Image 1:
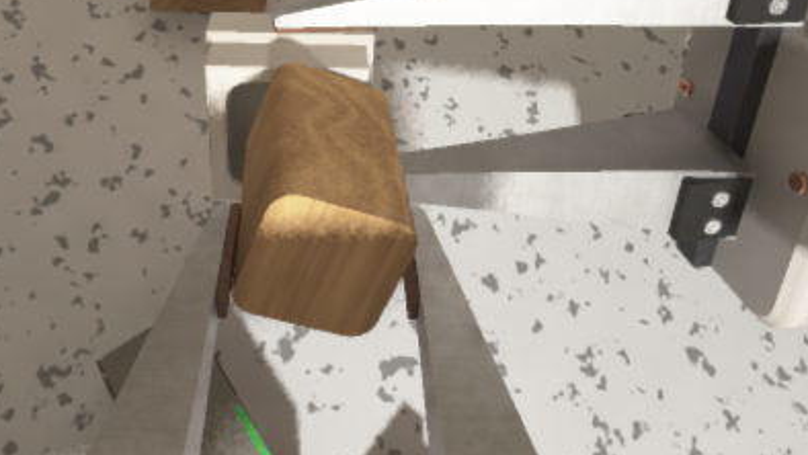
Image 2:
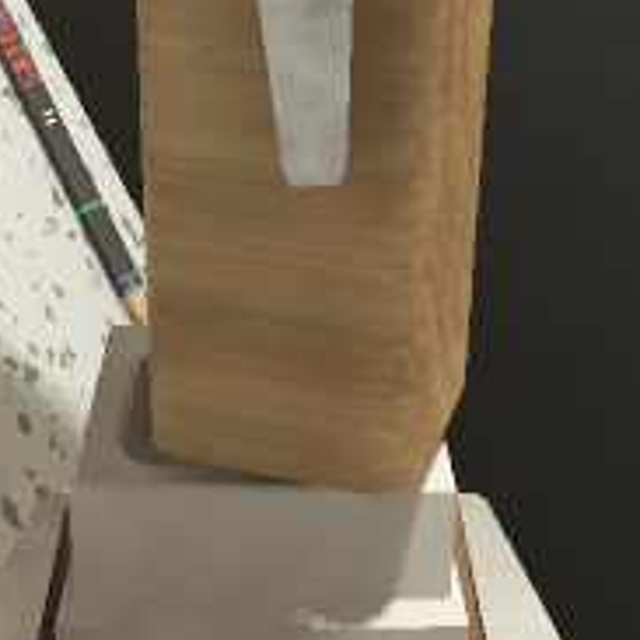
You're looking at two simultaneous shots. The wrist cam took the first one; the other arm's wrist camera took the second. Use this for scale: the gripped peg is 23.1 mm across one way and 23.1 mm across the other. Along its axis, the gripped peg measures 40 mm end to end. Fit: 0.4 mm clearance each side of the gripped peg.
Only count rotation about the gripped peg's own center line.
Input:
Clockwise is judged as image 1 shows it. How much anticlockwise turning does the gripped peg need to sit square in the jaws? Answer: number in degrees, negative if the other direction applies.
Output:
20

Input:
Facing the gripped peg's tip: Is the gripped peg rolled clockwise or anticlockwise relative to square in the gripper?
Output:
Anticlockwise

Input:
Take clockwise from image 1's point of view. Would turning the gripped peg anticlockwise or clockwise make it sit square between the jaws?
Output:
Anticlockwise
